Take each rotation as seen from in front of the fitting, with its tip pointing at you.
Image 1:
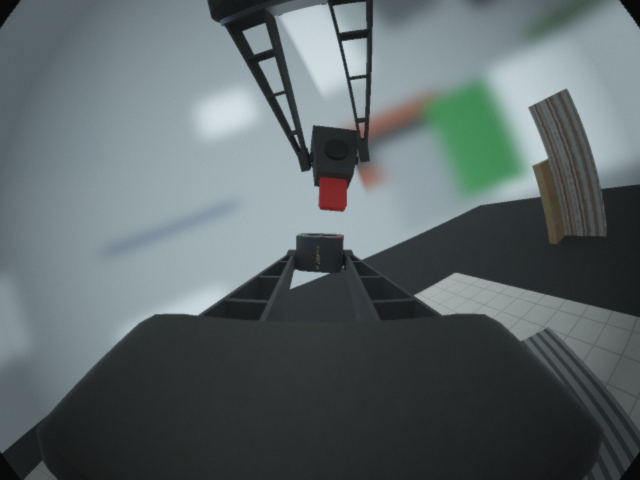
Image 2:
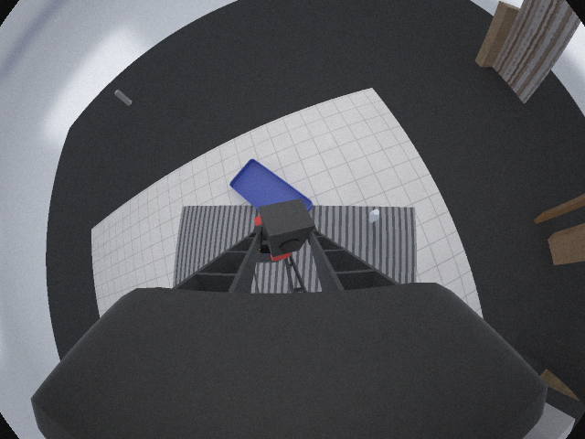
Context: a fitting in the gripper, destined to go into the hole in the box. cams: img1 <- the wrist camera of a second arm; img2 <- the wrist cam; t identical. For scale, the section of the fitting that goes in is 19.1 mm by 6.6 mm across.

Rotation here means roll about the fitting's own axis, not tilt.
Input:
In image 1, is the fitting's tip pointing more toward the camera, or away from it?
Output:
Toward

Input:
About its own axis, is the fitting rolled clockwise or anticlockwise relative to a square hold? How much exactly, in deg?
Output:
Clockwise, 19 degrees

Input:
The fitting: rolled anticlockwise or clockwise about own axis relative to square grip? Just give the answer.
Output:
Clockwise

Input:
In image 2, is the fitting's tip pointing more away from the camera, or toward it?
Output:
Away
